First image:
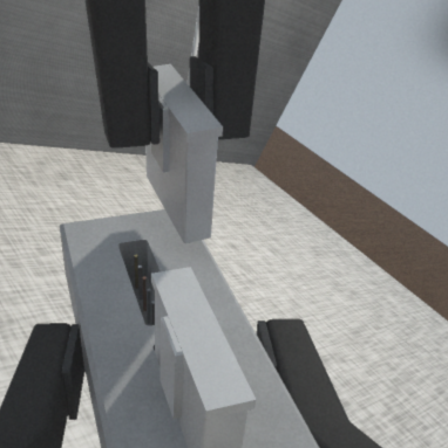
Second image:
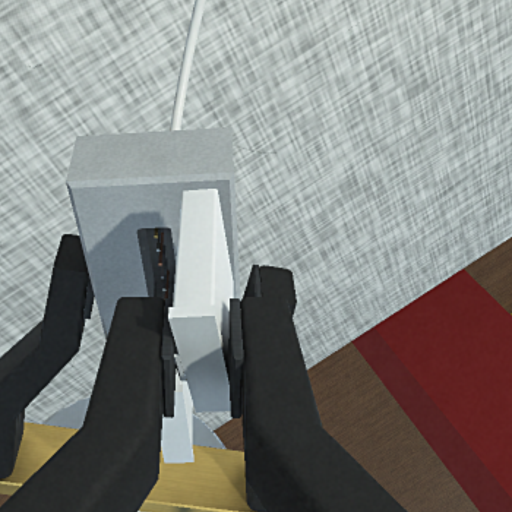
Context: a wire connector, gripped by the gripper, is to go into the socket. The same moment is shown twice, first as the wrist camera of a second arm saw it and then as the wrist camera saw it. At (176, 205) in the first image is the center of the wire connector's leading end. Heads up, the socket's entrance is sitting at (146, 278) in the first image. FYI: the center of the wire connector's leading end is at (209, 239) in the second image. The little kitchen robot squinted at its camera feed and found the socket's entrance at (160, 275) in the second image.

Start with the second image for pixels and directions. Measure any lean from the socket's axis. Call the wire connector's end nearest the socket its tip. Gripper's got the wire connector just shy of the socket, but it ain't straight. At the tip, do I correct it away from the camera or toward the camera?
Away
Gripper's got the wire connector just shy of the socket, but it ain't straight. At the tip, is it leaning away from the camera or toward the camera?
Toward
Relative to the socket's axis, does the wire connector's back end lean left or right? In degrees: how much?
1.7° left
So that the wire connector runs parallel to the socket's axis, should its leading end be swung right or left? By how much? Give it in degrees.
1.7° left
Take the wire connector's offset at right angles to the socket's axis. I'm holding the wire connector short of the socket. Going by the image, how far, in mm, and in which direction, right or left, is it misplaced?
9.8 mm, right
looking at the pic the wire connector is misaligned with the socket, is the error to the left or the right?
to the right
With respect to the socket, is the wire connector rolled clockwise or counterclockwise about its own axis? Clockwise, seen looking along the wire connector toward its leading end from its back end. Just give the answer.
counterclockwise
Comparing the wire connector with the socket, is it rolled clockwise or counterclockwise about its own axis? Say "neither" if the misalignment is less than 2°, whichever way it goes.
counterclockwise
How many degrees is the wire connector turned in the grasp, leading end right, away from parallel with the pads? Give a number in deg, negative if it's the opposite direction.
1.9
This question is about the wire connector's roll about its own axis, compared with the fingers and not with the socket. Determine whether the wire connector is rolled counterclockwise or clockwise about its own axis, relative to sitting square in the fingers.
counterclockwise
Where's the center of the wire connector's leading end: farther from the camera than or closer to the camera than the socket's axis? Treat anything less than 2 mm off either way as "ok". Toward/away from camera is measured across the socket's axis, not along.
closer
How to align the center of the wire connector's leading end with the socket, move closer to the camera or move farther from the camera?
farther
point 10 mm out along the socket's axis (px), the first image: (146, 242)
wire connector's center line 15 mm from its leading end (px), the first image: (177, 152)
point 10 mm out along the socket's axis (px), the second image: (158, 310)
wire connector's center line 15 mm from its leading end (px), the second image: (206, 301)
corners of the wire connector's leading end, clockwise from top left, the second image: (181, 189), (217, 187), (233, 282), (202, 284)
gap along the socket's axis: 7.0 mm
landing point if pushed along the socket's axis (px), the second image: (208, 216)
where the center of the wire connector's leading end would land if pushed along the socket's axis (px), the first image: (176, 228)
